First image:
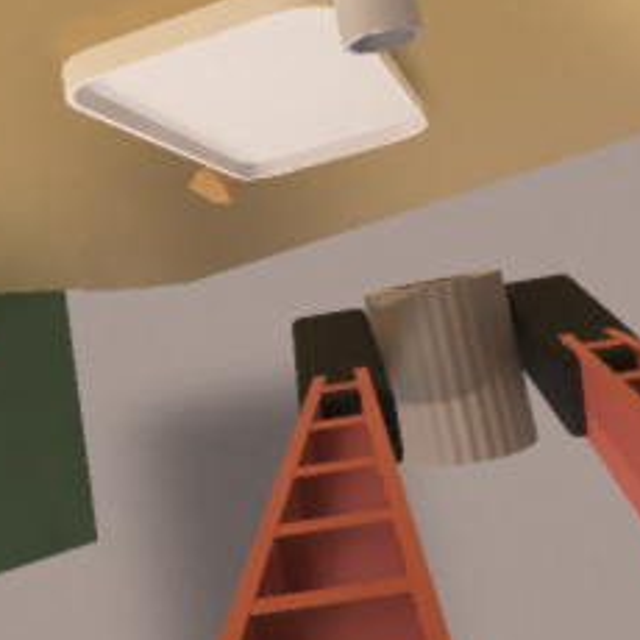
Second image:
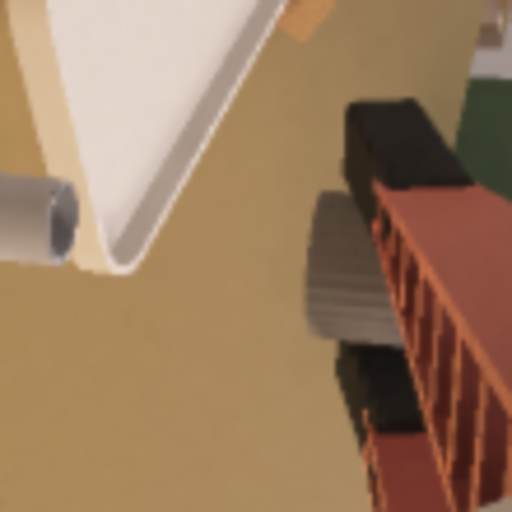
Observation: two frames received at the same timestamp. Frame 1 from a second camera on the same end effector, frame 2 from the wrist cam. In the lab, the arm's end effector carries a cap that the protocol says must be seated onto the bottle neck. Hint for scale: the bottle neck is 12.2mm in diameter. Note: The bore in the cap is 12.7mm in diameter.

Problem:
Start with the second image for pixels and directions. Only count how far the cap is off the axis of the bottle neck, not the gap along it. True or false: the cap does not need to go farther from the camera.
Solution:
False
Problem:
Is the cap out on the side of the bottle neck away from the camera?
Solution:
No
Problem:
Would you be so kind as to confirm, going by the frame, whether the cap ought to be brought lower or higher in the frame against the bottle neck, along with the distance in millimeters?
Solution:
Higher, 1.8 mm
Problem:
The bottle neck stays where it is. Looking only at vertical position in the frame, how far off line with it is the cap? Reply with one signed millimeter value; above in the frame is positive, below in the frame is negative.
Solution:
-1.8 mm
